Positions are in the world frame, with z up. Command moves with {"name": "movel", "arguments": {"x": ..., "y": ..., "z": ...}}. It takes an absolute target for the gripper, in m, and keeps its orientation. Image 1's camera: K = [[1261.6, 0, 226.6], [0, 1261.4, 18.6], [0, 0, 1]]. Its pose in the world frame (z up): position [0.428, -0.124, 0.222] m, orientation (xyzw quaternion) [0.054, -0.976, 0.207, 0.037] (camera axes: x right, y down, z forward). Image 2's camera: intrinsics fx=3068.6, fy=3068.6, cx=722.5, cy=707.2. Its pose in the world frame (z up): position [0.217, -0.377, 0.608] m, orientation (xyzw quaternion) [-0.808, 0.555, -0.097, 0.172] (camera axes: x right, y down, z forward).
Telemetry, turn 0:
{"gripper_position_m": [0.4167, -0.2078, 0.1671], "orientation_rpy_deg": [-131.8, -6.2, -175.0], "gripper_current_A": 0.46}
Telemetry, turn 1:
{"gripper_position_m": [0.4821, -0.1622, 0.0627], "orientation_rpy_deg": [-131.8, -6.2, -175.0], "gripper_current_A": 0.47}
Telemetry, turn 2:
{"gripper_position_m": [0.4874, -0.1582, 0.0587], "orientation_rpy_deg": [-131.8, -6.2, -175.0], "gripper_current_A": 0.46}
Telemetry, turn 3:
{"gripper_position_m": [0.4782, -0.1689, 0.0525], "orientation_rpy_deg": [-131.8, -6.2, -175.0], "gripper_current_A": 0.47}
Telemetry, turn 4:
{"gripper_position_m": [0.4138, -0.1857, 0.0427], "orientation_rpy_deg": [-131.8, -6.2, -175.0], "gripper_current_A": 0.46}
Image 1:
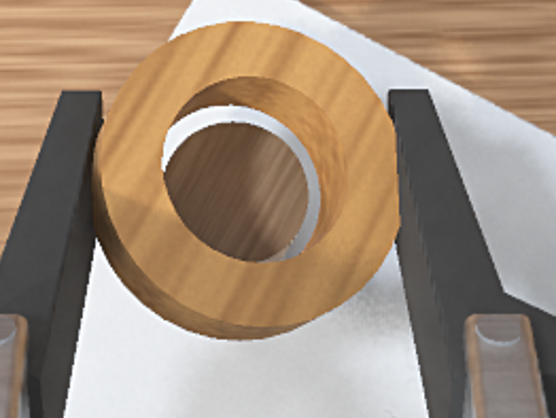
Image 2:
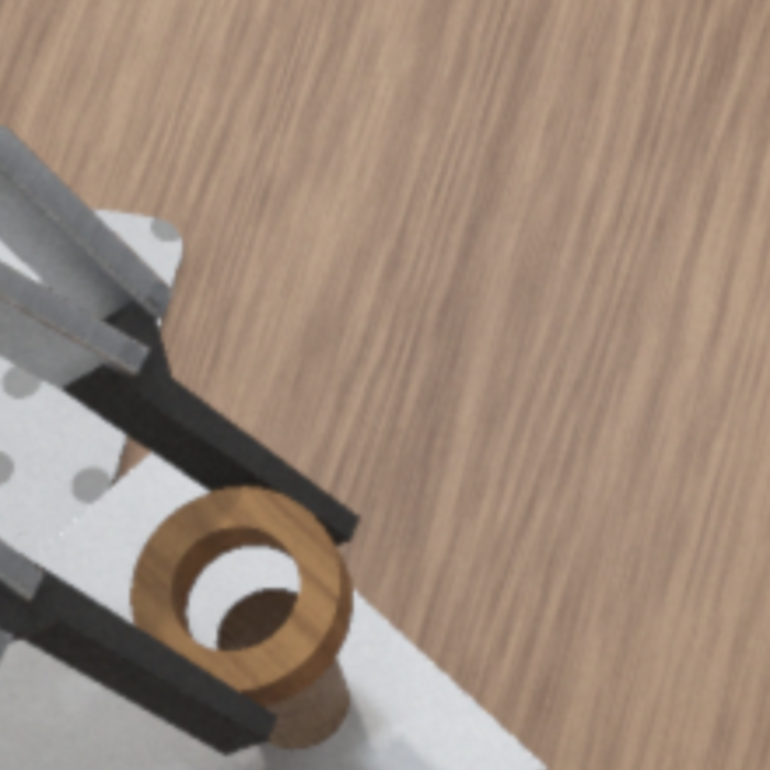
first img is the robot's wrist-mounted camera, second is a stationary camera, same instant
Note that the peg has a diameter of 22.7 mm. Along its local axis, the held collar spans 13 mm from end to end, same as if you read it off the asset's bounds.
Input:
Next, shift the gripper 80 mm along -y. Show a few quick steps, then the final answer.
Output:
Now at [0.4138, -0.1857, 0.0427]
Move by [0.0000, -0.0800, 0.0000]
x: 0.4138 + 0.0000 = 0.4138
y: -0.1857 - 0.0800 = -0.2657
z: 0.0427 + 0.0000 = 0.0427
So: {"name": "movel", "arguments": {"x": 0.4138, "y": -0.2657, "z": 0.0427}}
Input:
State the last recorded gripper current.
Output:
0.46 A
